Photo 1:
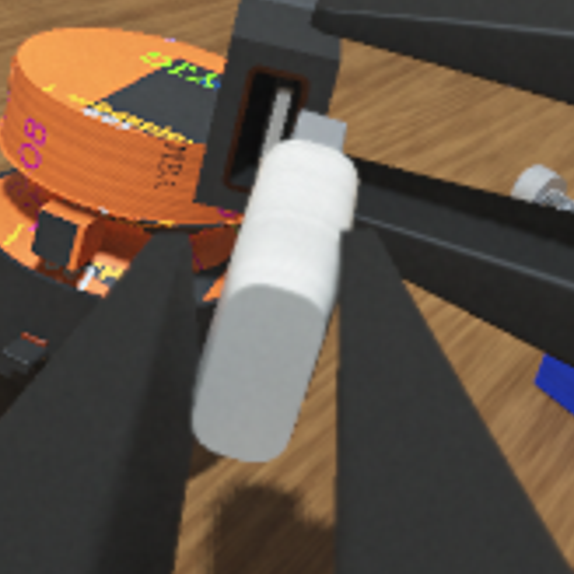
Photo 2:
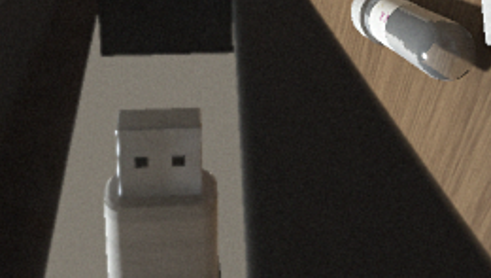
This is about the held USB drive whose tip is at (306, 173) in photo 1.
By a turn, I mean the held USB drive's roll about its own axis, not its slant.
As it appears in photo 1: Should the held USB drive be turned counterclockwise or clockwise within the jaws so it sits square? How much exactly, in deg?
18° counterclockwise
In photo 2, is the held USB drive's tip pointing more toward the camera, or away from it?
Toward
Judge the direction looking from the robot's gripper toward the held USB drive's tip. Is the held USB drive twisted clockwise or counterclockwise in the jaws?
Clockwise
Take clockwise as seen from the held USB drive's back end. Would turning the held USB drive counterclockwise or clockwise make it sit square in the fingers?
Counterclockwise
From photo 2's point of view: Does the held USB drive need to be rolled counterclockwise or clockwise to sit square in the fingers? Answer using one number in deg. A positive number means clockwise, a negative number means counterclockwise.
18
